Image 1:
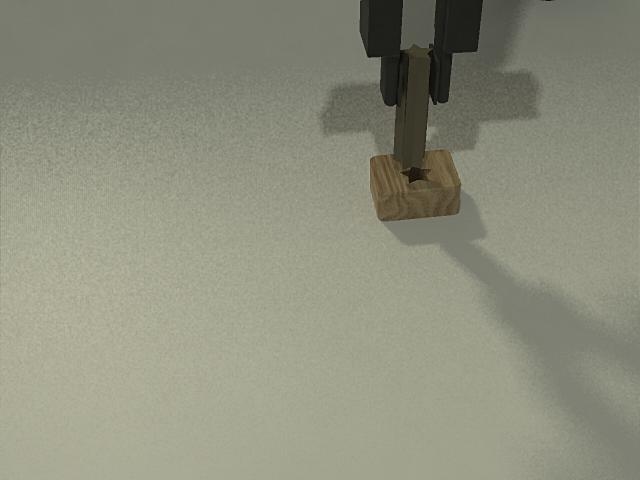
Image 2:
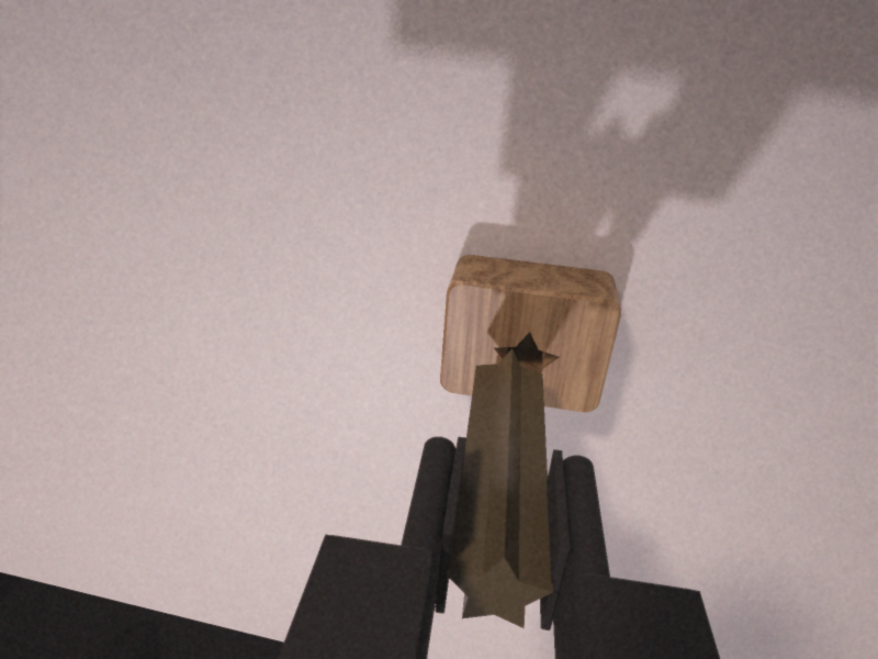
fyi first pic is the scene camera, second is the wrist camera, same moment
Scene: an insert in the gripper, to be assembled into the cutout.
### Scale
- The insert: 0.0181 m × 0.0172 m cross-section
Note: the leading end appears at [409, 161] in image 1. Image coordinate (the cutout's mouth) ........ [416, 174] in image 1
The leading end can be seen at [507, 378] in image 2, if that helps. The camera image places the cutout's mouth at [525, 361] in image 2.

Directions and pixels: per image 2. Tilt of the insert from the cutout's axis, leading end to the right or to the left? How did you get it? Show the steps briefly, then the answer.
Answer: Leading end at [507, 378]
50 mm back along its center line: [501, 513]
If it were straight, that would be at [492, 516]
The difference has a component of 9.1 px to the right
At about 5.02 px/mm, that's 9.1 / 5.02 = 1.8 mm
Its rear end leans asin(1.8 / 50) = 2° that way, so its leading end points to the left
Answer: Left

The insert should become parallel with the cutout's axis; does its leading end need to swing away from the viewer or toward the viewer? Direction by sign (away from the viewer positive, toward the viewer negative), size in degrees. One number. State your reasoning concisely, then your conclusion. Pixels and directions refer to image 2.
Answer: Leading end at [507, 378]
50 mm back along its center line: [501, 513]
If it were straight, that would be at [492, 516]
The difference has a component of 3.2 px toward the viewer
At about 3.58 px/mm, that's 3.2 / 3.58 = 0.9 mm
Its rear end leans asin(0.9 / 50) = 1° that way, so its leading end points away from the viewer
Answer: -1

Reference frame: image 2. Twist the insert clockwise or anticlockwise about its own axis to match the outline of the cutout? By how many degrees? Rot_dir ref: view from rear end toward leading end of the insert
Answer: 0°
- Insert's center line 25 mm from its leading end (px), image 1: [412, 123]
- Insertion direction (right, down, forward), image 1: [0.04, 0.77, 0.64]
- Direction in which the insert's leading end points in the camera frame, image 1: [0.00, 0.78, 0.62]
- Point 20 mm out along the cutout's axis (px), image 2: [522, 402]
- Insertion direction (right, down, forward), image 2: [0.16, -0.48, 0.86]
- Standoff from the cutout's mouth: 9.5 mm
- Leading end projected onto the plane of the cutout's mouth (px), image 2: [510, 360]
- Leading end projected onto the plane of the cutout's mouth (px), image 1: [409, 174]

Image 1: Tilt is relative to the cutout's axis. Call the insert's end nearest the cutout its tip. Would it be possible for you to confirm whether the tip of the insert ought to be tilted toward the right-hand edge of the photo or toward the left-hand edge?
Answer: It ought to be tilted toward the right-hand edge.

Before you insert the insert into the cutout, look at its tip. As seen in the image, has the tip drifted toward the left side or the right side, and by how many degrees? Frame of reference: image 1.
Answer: The left side, 2 degrees
